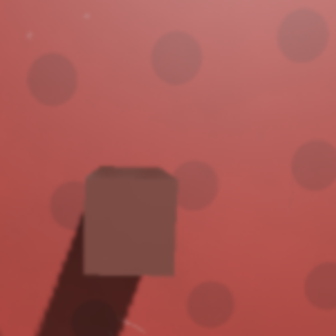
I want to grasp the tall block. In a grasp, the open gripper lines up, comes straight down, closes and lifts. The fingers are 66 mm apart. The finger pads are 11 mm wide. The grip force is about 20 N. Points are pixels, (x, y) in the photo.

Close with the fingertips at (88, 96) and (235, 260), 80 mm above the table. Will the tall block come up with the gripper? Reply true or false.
false
